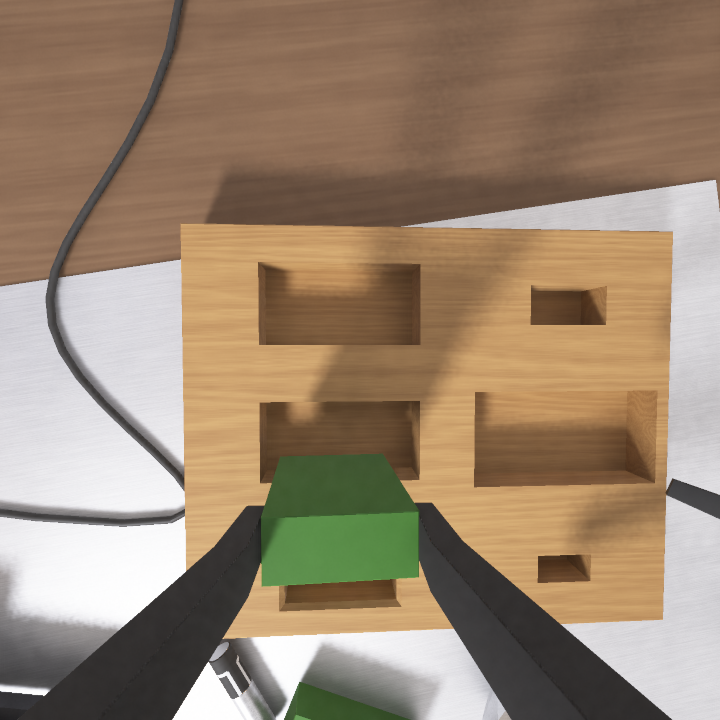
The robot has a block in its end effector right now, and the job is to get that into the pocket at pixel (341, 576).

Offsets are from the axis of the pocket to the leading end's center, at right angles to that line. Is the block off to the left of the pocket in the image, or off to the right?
It's off to the left.
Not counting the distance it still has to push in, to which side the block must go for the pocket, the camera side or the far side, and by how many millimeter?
To the far side, 41.2 mm.
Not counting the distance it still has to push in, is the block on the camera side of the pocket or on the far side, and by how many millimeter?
On the camera side, 41.2 mm.
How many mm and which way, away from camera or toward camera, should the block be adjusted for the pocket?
41.2 mm away from the camera.
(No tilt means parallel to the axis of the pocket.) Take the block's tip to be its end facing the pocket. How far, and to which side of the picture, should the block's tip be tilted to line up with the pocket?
2° to the right
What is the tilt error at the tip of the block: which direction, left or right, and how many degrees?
Left, 2°
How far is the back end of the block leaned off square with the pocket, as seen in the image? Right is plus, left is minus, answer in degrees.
2°
